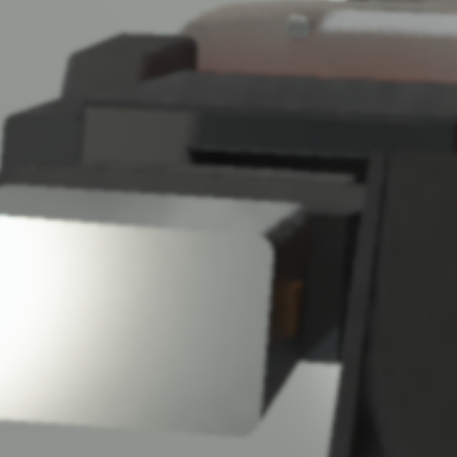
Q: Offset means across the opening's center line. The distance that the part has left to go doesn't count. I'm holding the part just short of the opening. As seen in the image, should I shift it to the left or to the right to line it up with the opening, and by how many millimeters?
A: To the right, 2.0 mm

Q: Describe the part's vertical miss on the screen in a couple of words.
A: Too far up

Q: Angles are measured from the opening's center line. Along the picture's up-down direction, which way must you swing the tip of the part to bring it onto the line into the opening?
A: Upward

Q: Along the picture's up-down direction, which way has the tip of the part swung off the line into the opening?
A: Downward

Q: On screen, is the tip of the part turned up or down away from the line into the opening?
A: down
